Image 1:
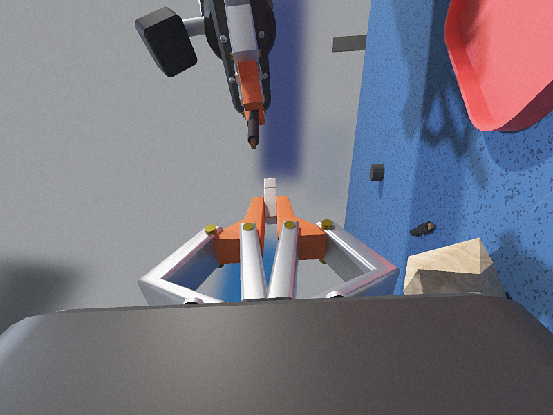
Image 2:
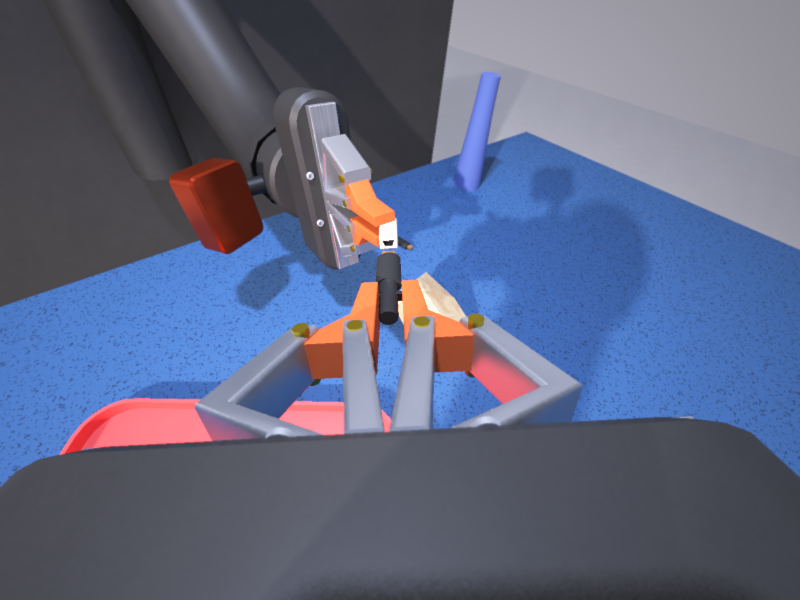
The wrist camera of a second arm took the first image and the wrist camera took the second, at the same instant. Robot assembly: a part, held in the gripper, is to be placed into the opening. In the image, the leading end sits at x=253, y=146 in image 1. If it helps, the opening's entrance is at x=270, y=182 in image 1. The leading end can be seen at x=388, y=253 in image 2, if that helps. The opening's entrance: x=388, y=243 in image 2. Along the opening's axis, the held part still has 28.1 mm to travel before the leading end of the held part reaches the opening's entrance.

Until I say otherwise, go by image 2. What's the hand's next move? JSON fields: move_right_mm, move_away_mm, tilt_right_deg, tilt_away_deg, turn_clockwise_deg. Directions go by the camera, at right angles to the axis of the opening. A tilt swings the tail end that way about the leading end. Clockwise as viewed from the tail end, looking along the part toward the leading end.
{"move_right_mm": -0.1, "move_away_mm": 10.4, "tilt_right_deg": 0, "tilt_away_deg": 0, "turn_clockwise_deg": 0}
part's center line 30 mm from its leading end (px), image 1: x=253, y=113
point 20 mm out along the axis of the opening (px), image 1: x=269, y=155
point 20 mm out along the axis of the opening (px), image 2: x=388, y=263
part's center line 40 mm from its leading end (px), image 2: x=388, y=313
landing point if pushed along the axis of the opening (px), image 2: x=388, y=225
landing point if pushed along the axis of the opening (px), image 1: x=252, y=184
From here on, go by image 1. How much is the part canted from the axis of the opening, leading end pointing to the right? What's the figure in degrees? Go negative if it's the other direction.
0
